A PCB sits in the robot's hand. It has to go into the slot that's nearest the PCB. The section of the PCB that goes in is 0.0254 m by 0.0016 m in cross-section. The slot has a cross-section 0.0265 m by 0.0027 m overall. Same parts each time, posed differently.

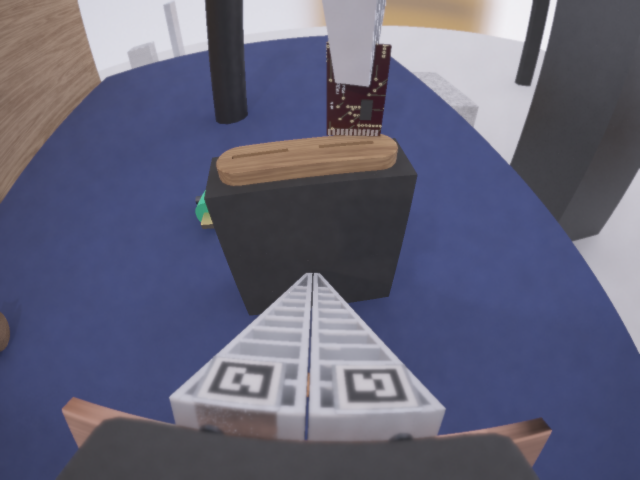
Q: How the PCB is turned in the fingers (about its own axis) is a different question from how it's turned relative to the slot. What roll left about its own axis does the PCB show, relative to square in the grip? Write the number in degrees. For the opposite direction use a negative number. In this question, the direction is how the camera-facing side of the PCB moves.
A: -17

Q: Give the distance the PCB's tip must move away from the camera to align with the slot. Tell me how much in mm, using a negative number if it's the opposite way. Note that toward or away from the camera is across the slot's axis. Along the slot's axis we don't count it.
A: -2.4

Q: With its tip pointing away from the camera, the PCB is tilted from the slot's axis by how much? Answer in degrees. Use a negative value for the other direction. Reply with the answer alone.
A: 6

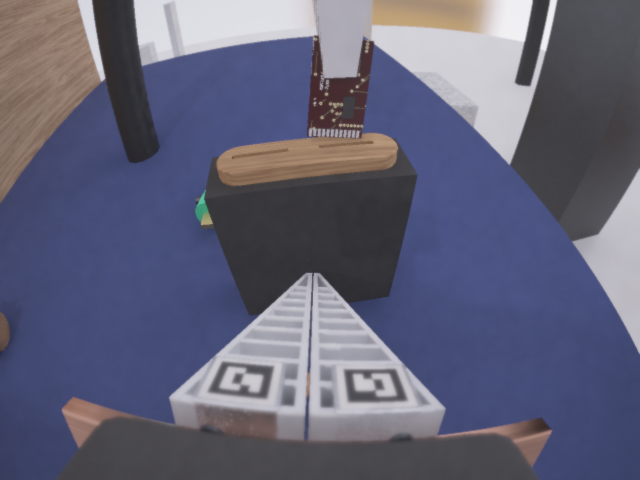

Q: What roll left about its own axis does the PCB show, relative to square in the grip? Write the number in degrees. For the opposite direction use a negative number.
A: 1

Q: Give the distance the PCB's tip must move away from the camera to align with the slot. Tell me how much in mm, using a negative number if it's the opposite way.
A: 0.7

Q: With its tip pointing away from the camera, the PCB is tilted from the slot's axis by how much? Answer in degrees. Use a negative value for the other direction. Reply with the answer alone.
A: -10

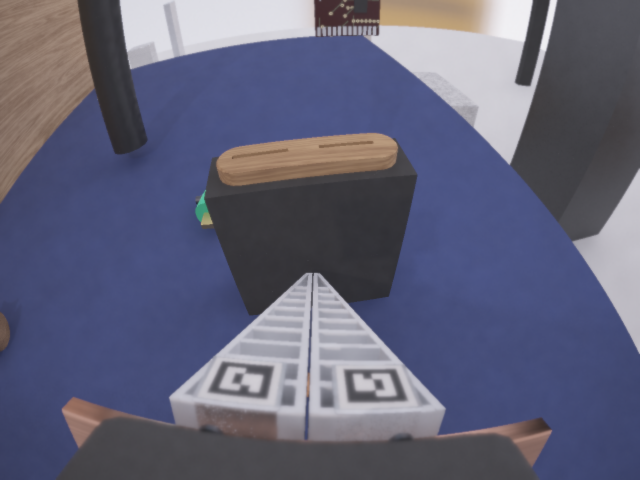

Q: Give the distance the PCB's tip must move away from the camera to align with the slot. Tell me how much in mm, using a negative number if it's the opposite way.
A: 0.2

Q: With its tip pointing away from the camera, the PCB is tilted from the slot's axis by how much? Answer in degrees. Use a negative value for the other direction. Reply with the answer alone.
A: 0

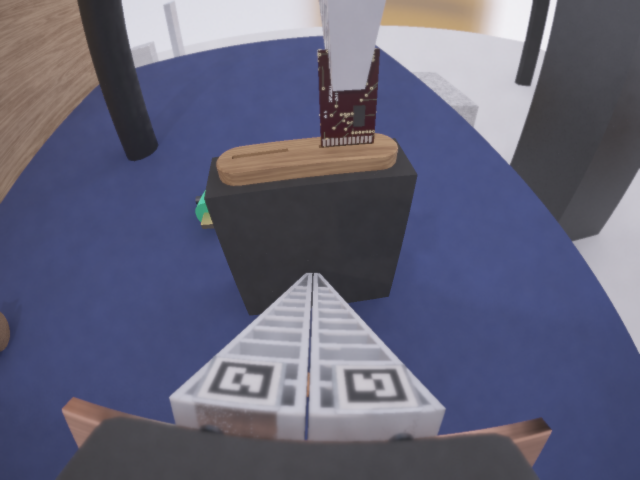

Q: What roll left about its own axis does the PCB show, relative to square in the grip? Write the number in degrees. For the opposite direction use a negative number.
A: 0

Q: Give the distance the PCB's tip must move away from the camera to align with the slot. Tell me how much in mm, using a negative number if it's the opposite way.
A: -0.2

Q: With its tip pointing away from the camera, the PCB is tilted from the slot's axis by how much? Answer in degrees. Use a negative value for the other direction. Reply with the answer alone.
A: 0

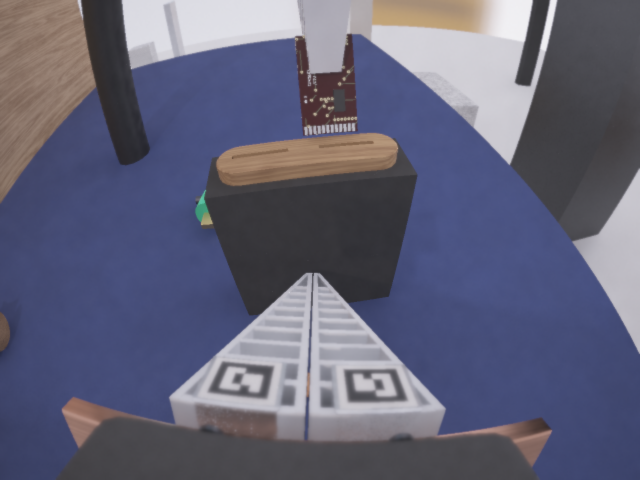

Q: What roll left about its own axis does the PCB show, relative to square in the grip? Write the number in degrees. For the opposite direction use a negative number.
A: 0

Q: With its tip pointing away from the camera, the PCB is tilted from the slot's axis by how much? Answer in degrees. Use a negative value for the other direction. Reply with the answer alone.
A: -21
